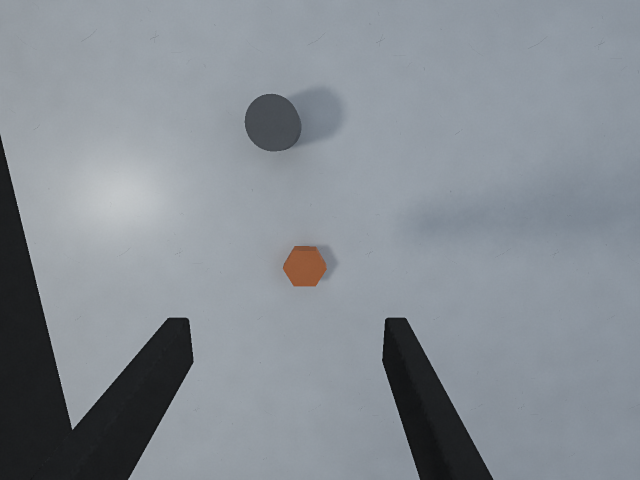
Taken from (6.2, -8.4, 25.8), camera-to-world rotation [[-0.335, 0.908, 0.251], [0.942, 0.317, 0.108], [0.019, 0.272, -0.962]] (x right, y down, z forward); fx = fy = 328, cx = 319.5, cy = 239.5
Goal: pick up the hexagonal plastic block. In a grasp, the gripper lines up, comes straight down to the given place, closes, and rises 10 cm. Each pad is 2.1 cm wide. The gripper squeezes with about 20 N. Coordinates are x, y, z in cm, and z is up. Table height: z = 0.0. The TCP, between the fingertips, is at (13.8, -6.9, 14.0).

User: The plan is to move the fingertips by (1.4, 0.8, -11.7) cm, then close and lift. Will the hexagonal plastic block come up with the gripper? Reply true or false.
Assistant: false

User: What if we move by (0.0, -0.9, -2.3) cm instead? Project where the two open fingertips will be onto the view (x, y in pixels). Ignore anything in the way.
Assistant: (190, 307) and (356, 307)
